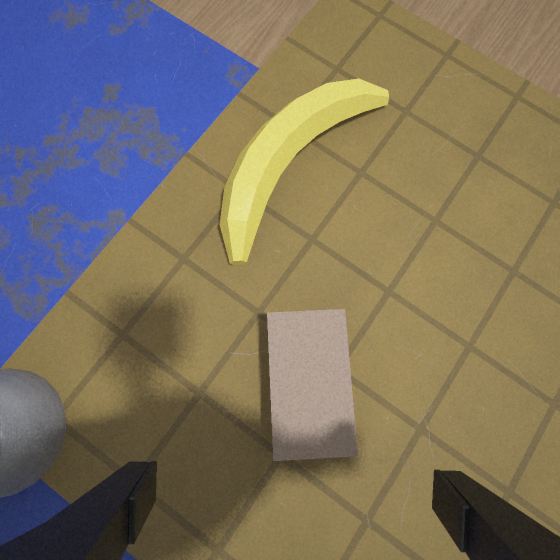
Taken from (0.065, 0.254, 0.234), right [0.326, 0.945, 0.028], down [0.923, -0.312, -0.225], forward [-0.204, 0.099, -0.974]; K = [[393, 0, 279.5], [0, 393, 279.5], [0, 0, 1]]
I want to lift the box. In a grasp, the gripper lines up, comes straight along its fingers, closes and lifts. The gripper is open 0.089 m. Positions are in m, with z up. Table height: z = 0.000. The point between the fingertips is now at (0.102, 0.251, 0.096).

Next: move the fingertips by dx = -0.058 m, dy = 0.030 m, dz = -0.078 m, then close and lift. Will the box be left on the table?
No.

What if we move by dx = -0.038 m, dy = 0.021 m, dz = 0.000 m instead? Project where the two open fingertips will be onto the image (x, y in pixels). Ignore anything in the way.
(188, 345) and (443, 353)

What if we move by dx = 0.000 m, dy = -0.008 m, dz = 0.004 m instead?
(129, 492) and (414, 500)
